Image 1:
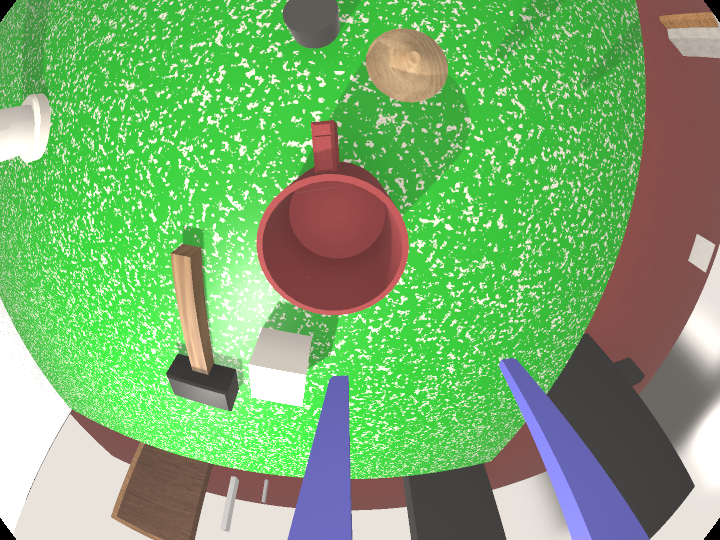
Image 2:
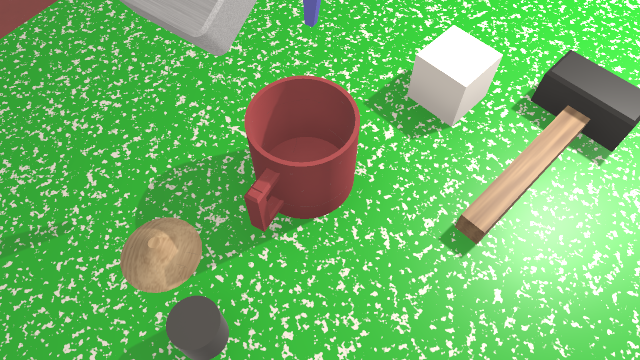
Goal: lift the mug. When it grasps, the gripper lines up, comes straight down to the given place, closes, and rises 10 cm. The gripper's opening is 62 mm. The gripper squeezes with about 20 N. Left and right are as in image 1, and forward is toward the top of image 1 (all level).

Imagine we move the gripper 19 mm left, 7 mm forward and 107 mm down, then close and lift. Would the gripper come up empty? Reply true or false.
false
